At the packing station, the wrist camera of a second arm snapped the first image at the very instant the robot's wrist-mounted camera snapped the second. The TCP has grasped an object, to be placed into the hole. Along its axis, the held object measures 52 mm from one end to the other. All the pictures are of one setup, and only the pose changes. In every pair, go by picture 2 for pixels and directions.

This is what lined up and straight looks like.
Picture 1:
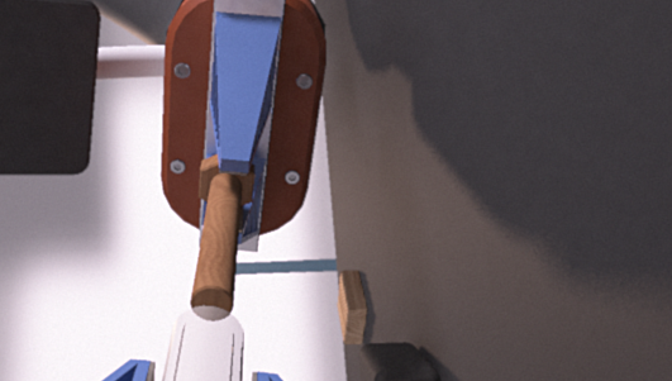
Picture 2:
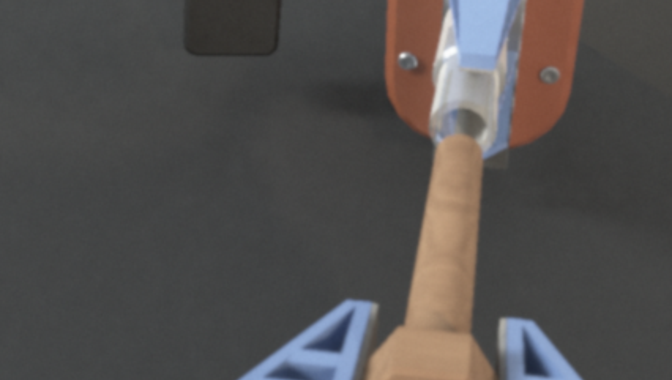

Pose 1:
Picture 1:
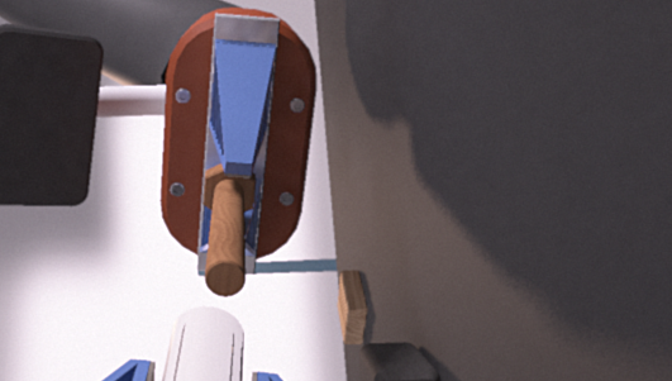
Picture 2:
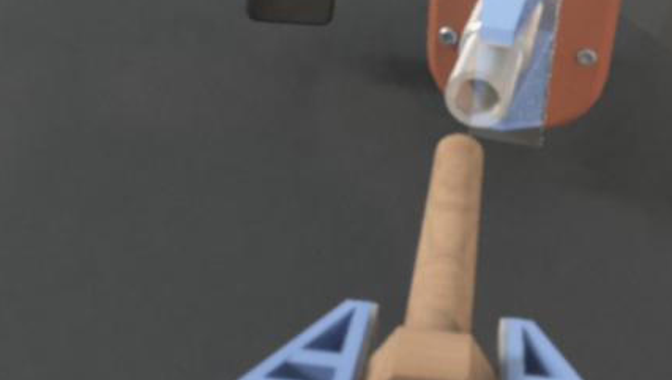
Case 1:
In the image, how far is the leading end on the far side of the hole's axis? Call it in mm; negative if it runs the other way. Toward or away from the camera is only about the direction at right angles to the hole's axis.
2.0
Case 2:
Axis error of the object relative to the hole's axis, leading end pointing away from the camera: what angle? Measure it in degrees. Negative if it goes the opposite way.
3
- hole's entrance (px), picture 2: (476, 99)
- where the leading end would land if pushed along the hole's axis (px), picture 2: (475, 108)

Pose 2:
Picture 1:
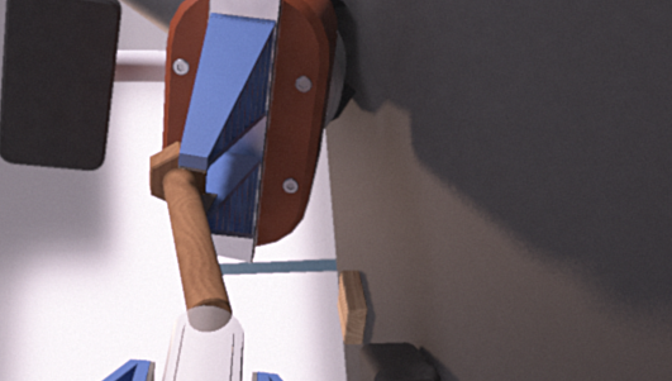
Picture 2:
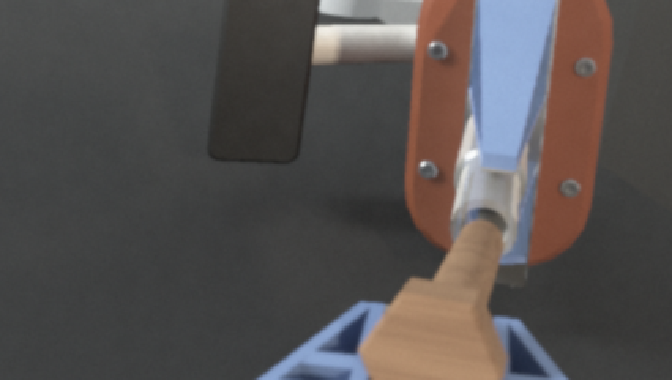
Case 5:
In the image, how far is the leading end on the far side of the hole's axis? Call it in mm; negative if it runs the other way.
0.1
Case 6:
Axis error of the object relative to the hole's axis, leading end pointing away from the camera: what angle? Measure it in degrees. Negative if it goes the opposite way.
15
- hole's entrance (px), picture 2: (483, 229)
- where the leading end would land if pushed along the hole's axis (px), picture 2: (482, 230)
